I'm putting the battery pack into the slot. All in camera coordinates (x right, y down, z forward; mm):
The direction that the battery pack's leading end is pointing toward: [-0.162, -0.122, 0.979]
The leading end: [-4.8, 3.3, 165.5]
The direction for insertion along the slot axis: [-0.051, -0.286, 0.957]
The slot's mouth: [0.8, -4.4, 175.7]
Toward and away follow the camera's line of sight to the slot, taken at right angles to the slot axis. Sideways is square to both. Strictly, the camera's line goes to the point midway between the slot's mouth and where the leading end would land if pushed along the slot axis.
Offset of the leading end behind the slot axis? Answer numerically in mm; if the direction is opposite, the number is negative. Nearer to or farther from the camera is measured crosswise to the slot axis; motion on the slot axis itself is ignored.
3.6
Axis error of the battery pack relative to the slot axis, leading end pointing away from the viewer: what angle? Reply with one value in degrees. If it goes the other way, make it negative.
9
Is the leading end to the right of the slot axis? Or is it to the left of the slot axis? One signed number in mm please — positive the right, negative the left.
-6.7
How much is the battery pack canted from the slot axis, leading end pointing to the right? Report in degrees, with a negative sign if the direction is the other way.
-8
